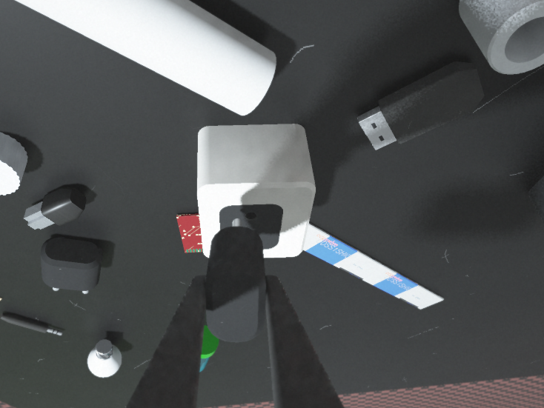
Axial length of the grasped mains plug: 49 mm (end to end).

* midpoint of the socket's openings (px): (250, 228)
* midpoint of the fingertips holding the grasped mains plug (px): (235, 281)
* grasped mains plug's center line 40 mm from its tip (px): (235, 293)
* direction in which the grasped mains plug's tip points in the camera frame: [0.01, -0.46, 0.89]
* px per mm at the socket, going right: 2.1
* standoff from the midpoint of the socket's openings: 11.2 mm
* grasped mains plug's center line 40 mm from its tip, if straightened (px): (241, 324)

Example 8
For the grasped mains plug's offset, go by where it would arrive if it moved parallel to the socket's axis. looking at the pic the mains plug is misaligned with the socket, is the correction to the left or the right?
to the right

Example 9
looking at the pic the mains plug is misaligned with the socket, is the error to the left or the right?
to the left

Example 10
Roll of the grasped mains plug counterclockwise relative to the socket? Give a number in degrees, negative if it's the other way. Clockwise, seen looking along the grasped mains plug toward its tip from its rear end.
-0.3

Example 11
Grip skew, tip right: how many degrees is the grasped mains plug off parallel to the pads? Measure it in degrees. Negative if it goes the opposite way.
0.7

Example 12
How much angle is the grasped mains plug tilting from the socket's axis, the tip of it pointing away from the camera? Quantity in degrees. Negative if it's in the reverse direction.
26.9

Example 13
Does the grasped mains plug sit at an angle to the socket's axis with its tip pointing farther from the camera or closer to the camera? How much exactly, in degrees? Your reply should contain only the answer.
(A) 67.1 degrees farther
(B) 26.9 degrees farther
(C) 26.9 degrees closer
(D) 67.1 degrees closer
B

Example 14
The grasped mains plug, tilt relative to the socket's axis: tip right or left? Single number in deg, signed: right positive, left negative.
1.6

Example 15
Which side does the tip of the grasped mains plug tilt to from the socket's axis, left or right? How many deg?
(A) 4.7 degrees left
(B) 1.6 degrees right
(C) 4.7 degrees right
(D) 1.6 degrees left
B

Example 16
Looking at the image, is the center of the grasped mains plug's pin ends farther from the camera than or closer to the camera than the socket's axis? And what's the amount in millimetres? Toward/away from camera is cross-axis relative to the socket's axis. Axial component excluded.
closer, 6.2 mm

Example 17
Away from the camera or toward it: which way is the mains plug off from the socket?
toward

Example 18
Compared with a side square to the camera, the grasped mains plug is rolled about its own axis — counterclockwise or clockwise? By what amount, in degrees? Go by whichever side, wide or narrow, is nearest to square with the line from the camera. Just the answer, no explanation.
counterclockwise, 1.4 degrees
